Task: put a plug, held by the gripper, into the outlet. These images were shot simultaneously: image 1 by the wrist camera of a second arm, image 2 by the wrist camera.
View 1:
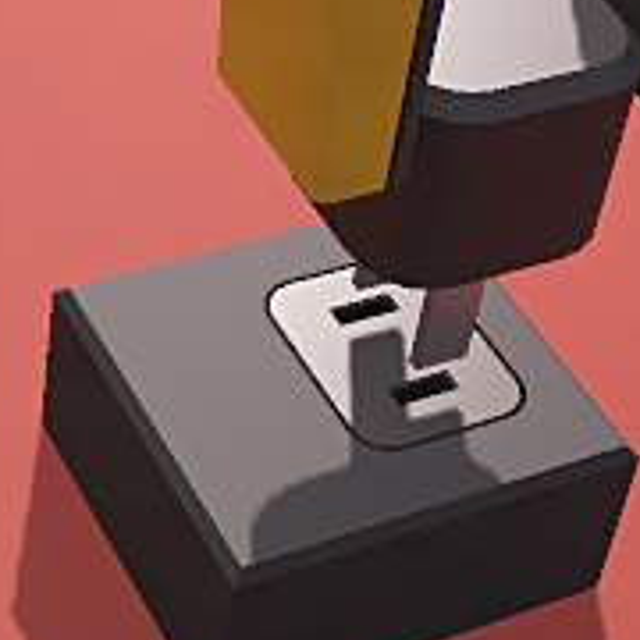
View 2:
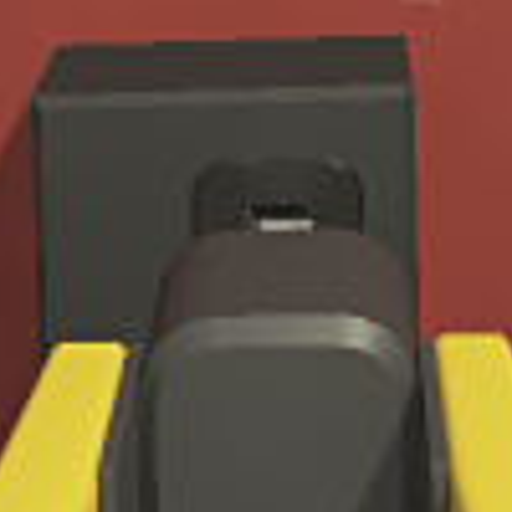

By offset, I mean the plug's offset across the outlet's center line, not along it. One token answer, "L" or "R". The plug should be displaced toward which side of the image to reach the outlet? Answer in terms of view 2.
L

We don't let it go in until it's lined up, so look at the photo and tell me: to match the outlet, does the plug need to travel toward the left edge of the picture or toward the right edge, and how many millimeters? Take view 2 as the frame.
Toward the left edge, 1.3 mm
